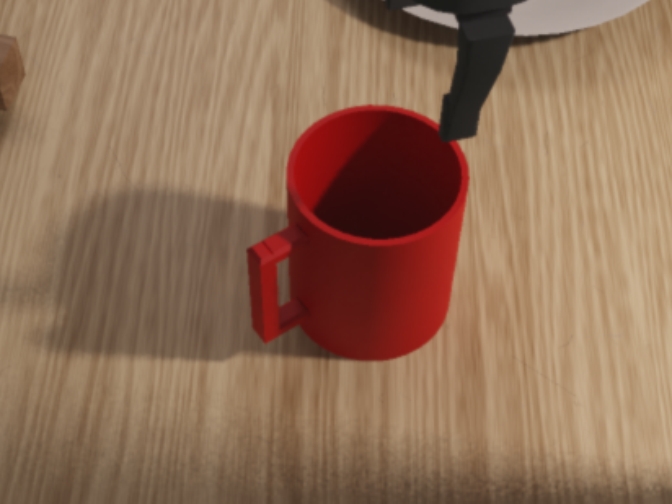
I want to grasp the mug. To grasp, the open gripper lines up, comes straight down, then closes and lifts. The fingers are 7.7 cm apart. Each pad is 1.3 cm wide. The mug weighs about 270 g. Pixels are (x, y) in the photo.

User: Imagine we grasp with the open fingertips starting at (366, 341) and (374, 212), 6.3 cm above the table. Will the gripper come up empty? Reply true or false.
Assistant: false
